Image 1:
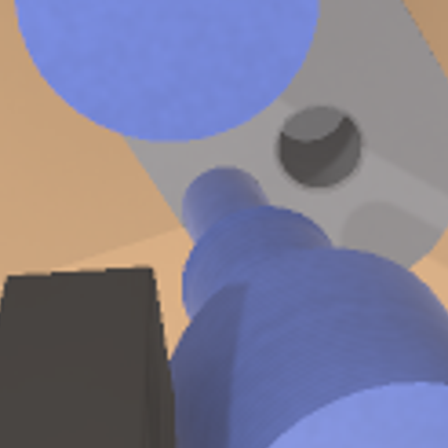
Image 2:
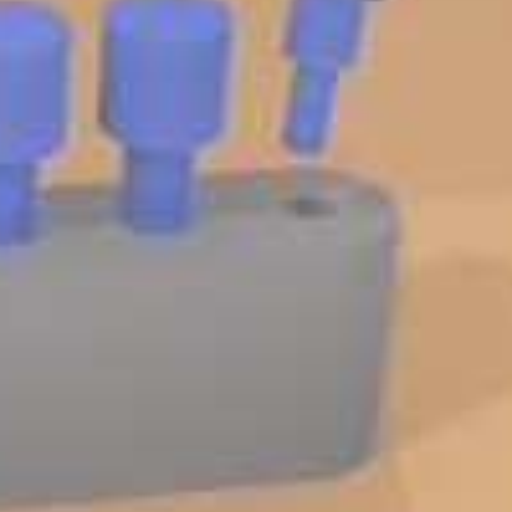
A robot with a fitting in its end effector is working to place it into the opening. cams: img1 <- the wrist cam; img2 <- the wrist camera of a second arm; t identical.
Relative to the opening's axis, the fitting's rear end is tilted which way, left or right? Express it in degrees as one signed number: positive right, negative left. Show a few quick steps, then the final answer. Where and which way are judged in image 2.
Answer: Leading end at (302, 147)
10 mm back along its center line: (316, 67)
If it were straight, that would be at (308, 70)
The difference has a component of 7.7 px right
At about 8.88 px/mm, that's 7.7 / 8.88 = 0.9 mm
Its rear end leans asin(0.9 / 10) = 5° that way, so its leading end points left
Answer: 5
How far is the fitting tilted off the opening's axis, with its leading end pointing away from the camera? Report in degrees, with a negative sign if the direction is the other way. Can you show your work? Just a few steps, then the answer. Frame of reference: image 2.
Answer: Leading end at (302, 147)
10 mm back along its center line: (316, 67)
If it were straight, that would be at (308, 70)
The difference has a component of 5.3 px farther from the camera
At about 3.77 px/mm, that's 5.3 / 3.77 = 1.4 mm
Its rear end leans asin(1.4 / 10) = 8° that way, so its leading end points closer to the camera
Answer: -8
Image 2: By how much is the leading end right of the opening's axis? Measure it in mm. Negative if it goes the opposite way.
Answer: -1.3
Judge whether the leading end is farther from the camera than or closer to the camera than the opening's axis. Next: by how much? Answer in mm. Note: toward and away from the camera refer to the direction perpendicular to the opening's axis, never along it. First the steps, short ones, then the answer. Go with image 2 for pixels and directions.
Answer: Image 2: leading end at (302, 147), opening at (308, 205)
Image 1: leading end at (222, 204), opening at (320, 148)
Let g be the gap along the axis, d the offset away from image 2's camera, and s the offset to the right in image 2
s ≈ -1.3 mm
In image 2 it looks 6.7 mm out along the axis: 0.87 g + 0.49 d = 6.7
In image 1 it looks -6.6 mm across the axis (right is positive): 1.0 d - 0.08 s = -6.6
Solving: g = 11.5 mm, d = -6.7 mm
Answer: 6.7 mm closer
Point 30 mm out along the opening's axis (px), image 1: (367, 318)
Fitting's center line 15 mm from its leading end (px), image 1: (274, 308)
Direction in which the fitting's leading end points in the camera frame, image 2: [-0.10, 0.93, 0.34]
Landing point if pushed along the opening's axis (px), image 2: (294, 232)
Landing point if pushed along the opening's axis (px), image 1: (217, 149)
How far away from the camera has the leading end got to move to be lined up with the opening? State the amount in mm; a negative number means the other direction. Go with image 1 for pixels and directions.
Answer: 1.2
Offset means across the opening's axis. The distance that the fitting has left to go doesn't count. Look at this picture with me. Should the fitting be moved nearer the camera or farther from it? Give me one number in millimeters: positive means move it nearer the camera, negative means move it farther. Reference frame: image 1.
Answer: -1.2 mm
